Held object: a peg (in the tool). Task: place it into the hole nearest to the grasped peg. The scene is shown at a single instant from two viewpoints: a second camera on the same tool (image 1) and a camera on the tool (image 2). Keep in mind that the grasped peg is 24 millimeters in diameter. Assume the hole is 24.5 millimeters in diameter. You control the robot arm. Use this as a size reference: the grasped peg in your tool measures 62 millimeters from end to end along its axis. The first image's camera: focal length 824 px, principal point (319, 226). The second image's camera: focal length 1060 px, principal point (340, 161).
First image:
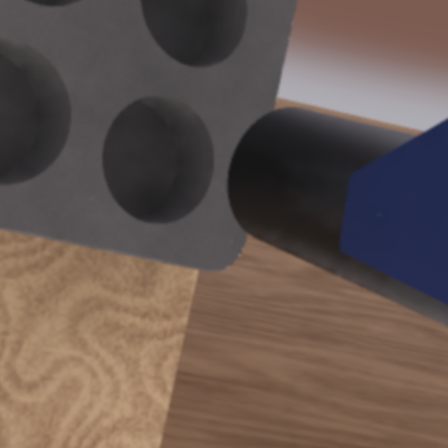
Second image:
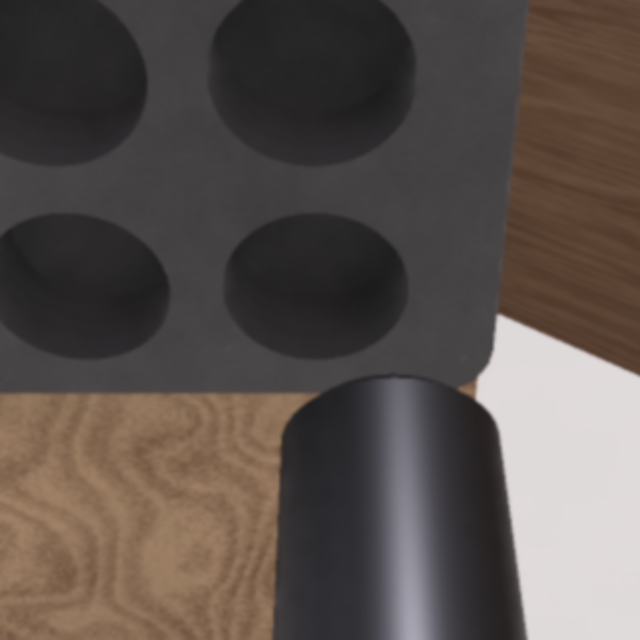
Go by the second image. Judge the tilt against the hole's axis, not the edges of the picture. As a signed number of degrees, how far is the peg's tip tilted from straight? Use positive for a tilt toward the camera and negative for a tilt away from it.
+10°
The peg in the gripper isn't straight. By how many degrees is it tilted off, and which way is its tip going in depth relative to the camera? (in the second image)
10°, tip toward the camera
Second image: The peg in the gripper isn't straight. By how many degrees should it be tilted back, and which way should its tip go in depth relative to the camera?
10°, tip away from the camera
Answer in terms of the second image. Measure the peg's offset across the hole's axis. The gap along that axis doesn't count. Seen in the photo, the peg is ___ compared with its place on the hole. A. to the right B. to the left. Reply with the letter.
A
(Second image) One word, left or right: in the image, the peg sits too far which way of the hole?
right
